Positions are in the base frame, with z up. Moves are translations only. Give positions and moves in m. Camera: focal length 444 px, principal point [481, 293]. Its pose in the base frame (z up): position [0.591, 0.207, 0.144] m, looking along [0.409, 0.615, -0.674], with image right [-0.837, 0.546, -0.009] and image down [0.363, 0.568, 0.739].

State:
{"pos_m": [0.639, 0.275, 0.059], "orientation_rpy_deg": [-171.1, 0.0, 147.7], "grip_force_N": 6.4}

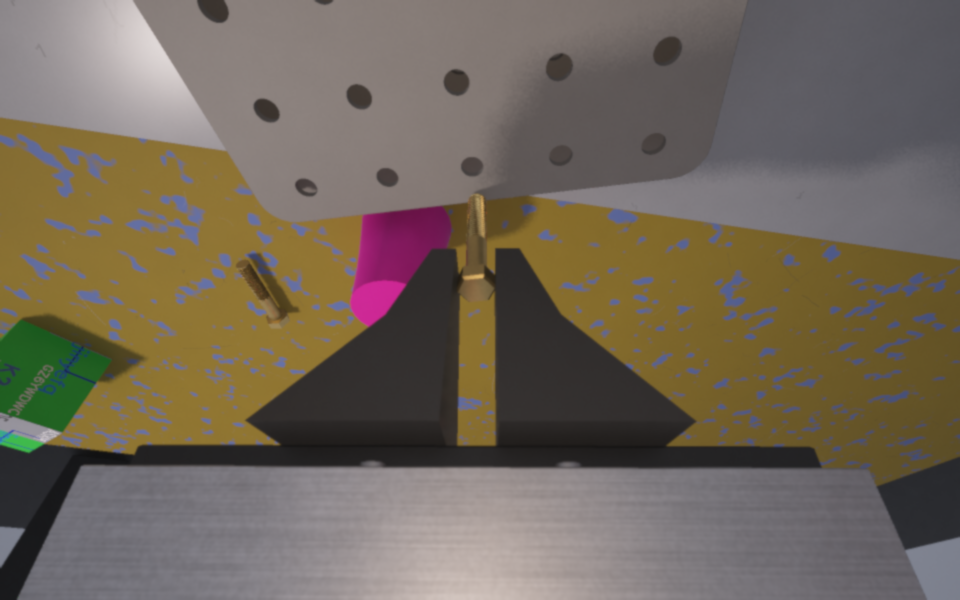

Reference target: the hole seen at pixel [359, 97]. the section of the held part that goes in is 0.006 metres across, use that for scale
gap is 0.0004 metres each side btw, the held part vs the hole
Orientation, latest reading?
[-171.1, 0.0, 147.7]
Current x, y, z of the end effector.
[0.639, 0.275, 0.059]
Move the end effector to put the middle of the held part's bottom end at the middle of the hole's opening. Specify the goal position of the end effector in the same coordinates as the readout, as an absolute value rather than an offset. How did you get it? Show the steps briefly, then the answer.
Now at [0.639, 0.275, 0.059]
Move by [0.009, -0.044, -0.001]
x: 0.639 + 0.009 = 0.648
y: 0.275 - 0.044 = 0.231
z: 0.059 - 0.001 = 0.058
So: [0.648, 0.231, 0.058]
